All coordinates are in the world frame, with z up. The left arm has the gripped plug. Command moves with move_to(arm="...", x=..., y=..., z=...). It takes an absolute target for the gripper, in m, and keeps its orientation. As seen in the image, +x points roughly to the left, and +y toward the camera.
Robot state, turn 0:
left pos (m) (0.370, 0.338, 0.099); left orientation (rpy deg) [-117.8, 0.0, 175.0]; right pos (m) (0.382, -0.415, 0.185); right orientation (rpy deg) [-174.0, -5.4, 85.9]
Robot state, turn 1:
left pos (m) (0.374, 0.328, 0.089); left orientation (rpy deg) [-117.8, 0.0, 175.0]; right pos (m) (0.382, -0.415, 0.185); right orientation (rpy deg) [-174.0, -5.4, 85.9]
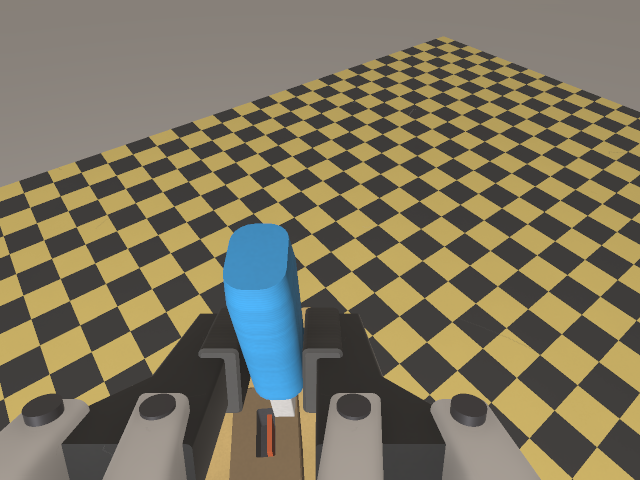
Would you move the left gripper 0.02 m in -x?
move_to(arm="left", x=0.354, y=0.328, z=0.089)
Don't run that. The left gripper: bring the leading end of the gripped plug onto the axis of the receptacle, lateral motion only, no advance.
move_to(arm="left", x=0.381, y=0.328, z=0.089)
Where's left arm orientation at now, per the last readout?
[-117.8, 0.0, 175.0]
